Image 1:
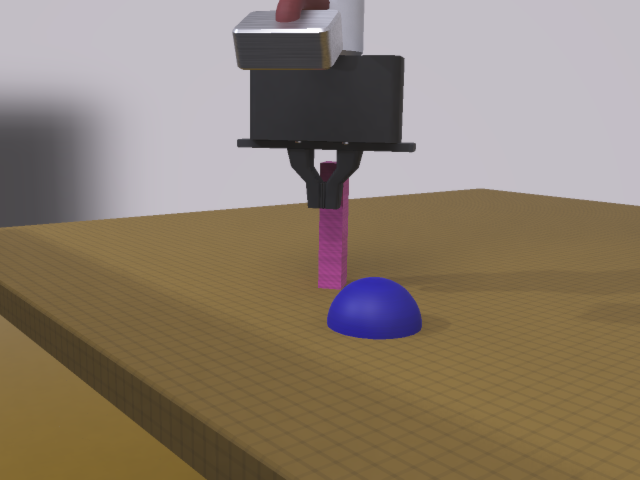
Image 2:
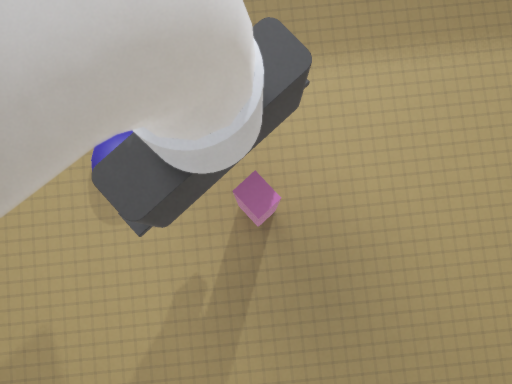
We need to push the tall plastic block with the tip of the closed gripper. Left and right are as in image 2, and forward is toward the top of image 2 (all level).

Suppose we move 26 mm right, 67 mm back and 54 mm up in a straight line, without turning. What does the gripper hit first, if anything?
The tall plastic block
